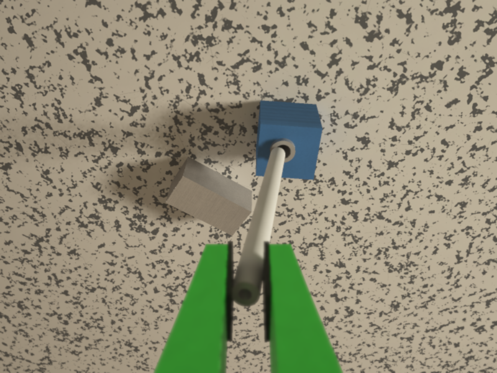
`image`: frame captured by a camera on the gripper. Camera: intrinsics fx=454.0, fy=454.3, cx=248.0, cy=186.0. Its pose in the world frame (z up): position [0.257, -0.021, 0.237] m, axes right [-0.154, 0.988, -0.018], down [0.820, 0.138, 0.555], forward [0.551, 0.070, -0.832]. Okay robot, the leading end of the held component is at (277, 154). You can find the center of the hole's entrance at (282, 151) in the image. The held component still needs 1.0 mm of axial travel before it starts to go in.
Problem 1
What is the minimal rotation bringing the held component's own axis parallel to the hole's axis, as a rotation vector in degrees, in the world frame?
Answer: [-8, 12, 0]
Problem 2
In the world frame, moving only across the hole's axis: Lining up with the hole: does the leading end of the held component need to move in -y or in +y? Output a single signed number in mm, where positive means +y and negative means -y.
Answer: 2.2
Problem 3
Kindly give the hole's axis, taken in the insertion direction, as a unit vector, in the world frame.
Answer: [0.00, 0.00, -1.00]
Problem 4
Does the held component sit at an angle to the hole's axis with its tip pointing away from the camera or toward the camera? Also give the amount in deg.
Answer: 14 degrees away
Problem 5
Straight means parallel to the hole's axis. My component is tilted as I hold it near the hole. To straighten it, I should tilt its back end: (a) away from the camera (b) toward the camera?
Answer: a
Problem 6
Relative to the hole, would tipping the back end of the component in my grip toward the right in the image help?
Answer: Yes
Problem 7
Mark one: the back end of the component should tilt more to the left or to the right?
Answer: right
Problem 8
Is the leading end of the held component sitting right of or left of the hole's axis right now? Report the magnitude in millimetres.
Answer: 2.4 mm left
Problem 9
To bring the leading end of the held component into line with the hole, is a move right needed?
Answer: yes
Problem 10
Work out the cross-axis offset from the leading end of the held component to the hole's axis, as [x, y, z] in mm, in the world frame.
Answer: [-1.2, 2.2, 0.0]
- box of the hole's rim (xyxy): [274, 145, 290, 158]
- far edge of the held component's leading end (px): (278, 161)
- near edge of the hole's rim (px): (282, 145)
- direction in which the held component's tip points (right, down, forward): [0.13, -0.35, 0.93]
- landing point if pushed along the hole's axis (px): (277, 153)
